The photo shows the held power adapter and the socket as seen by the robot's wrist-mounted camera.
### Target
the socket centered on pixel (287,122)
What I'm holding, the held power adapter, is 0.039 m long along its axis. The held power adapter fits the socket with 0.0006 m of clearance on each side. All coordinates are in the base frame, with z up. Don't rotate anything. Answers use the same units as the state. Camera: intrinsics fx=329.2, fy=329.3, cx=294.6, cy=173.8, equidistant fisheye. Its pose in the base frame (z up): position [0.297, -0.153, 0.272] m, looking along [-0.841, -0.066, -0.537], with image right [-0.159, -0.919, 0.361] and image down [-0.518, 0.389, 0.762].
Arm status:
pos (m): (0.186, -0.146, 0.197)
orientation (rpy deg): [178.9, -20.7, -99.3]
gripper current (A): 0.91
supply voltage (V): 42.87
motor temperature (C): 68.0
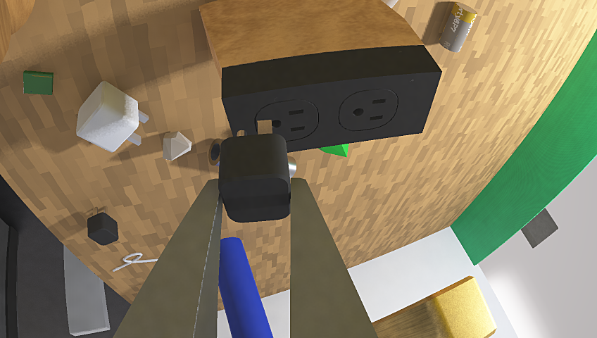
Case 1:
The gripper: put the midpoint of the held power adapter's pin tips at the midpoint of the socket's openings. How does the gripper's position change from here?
(-0.014, -0.018, -0.010)
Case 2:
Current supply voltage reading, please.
42.87 V
